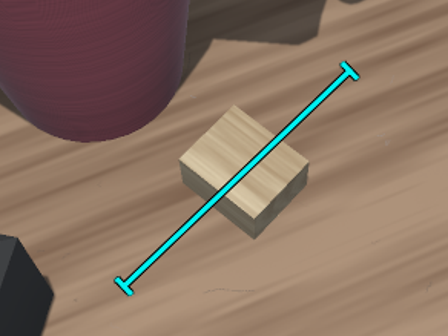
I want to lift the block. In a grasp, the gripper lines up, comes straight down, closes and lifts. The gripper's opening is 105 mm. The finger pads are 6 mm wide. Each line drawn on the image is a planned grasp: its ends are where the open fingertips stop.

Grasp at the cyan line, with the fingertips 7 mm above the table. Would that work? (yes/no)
yes
